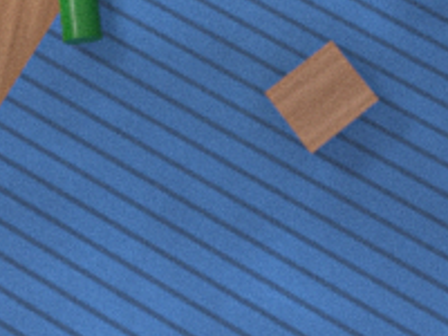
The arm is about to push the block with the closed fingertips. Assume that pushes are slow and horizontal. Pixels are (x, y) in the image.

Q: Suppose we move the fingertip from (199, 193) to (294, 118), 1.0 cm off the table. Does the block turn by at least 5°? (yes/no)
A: no
